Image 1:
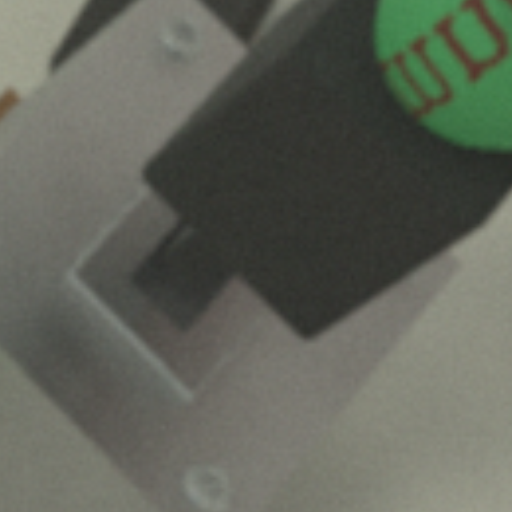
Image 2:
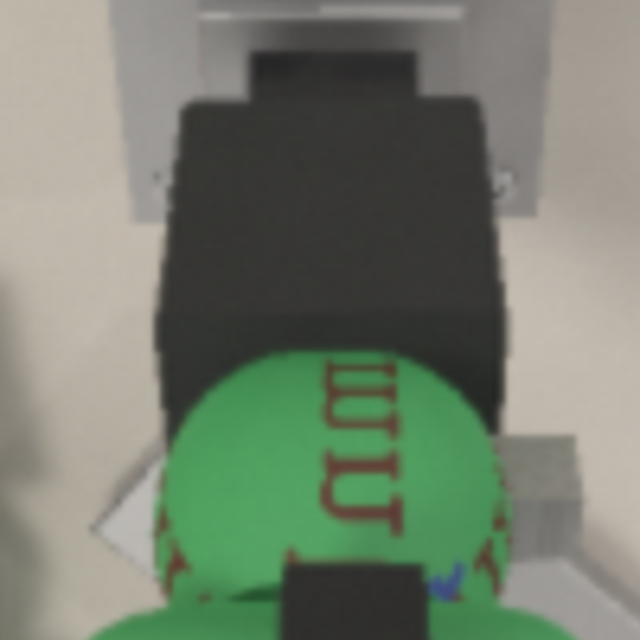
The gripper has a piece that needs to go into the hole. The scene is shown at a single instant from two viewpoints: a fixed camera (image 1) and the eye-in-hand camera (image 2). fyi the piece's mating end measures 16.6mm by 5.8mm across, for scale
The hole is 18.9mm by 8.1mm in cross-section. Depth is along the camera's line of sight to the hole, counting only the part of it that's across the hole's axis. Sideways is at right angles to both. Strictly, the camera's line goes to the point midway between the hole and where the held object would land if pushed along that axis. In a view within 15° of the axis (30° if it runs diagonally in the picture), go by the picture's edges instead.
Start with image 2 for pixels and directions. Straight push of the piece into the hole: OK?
Yes. It's lined up and straight, so slide it straight in.

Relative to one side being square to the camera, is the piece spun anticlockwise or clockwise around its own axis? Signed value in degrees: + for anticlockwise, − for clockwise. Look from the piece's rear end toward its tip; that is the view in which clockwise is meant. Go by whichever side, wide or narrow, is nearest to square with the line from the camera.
1
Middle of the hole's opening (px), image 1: (206, 248)
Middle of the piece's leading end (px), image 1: (222, 228)
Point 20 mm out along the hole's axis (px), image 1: (299, 182)
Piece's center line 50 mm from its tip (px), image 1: (471, 42)
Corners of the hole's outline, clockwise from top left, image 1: (228, 164), (284, 220), (184, 335), (127, 277)
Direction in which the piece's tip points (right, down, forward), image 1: [-0.30, 0.46, 0.83]
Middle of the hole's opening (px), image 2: (333, 83)
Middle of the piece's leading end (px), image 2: (333, 101)
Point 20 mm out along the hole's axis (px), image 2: (332, 192)
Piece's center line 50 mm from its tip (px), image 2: (332, 425)
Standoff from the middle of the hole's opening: 5 mm
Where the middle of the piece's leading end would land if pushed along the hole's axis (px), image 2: (333, 77)
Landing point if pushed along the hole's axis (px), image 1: (201, 243)
